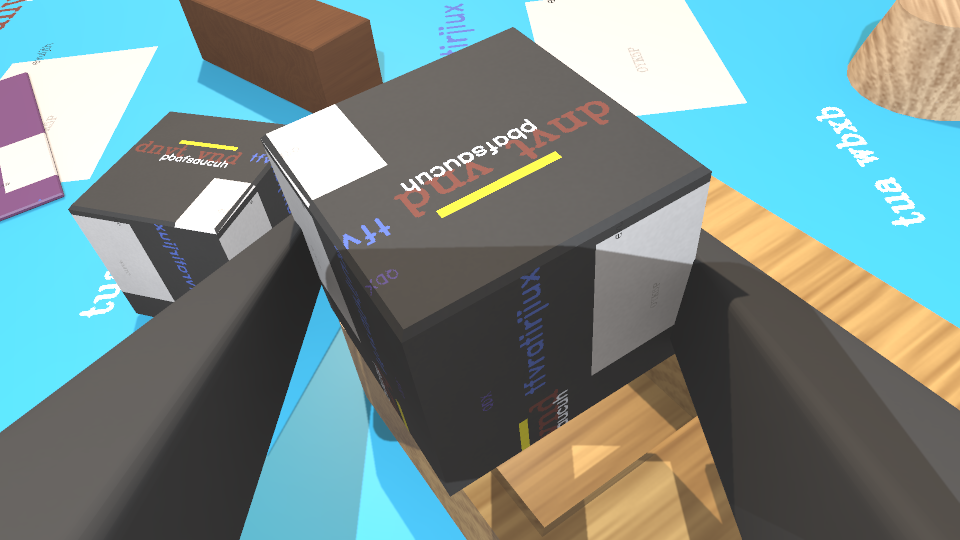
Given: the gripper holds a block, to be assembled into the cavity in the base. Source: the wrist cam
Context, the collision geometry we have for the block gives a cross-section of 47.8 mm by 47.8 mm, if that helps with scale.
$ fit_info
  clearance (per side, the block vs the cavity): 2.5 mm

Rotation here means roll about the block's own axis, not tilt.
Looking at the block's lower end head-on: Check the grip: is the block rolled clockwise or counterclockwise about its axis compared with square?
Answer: Clockwise
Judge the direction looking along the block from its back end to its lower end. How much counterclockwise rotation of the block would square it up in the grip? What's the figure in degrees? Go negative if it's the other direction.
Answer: -32
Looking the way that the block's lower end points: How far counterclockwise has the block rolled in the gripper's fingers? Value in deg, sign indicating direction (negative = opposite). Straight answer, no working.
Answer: 32
